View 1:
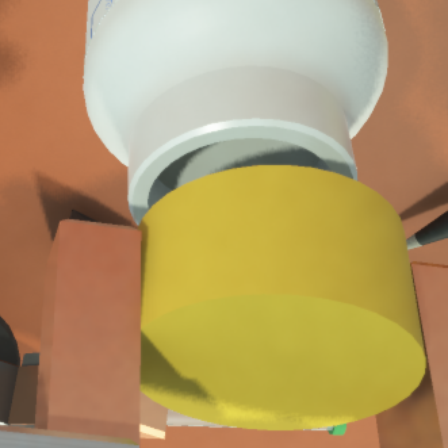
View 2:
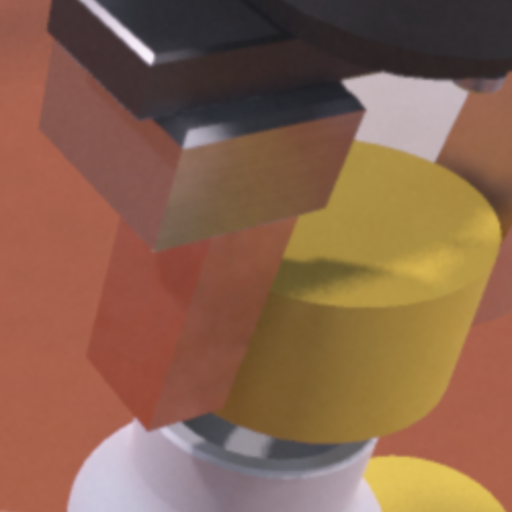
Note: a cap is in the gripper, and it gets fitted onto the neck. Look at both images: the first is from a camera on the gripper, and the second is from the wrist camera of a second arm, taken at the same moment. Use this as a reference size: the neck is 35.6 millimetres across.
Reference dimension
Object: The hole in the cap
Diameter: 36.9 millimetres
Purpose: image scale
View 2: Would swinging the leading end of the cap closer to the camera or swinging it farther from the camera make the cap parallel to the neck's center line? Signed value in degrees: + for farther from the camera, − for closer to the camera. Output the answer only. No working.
-3
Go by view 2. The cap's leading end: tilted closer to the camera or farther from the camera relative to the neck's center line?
Farther
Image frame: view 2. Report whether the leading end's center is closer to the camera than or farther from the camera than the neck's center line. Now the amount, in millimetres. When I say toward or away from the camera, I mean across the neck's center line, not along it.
1.7 mm farther
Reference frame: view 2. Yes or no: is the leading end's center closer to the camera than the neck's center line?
No
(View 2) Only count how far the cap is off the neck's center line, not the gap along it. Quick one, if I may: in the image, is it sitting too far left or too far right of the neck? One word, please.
right
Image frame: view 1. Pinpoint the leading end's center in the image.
(262, 250)
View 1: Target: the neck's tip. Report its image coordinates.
(239, 201)
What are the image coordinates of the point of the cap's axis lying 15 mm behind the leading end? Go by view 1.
(265, 332)
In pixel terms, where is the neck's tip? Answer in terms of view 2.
(260, 394)
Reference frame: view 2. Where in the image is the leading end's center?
(302, 350)
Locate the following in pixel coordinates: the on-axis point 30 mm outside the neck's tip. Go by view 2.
(313, 206)
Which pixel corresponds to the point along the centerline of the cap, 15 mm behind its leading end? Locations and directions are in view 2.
(325, 258)
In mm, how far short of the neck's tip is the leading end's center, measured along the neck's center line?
7.8 mm
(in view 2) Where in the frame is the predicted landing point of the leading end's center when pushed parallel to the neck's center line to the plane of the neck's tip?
(289, 394)
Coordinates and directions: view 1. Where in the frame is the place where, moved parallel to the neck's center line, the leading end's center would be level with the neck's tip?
(258, 211)
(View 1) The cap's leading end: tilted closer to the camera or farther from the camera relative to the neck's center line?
Farther
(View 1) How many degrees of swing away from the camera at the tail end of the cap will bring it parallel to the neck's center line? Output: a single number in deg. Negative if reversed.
+2
